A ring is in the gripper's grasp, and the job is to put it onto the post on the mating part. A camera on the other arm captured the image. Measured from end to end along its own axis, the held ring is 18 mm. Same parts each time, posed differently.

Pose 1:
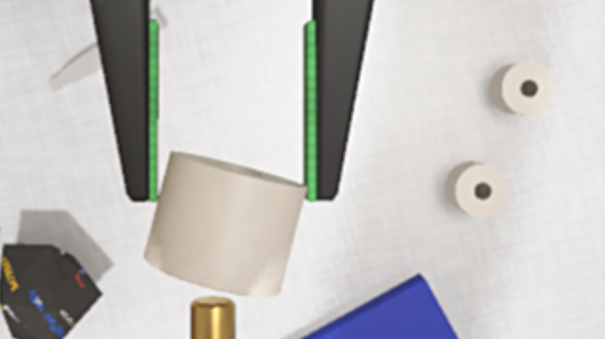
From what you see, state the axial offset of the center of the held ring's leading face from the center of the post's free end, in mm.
3

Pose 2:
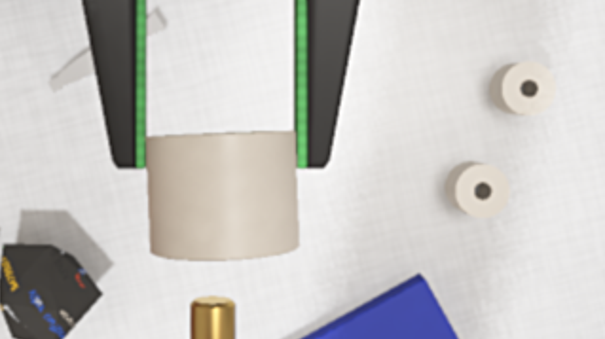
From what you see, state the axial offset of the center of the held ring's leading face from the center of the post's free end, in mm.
9

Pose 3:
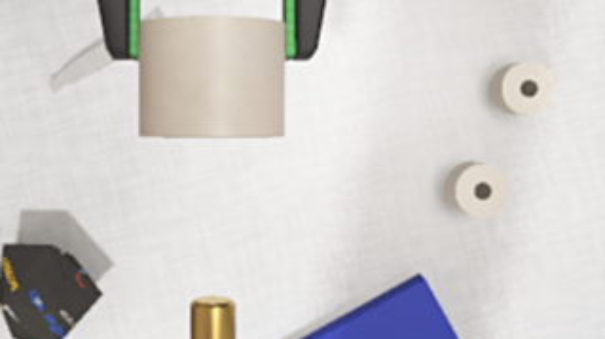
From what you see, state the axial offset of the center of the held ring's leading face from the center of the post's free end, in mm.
26

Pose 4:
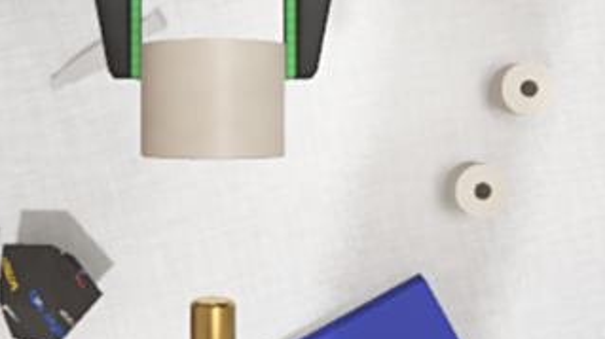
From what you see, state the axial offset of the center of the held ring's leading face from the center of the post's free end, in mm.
23
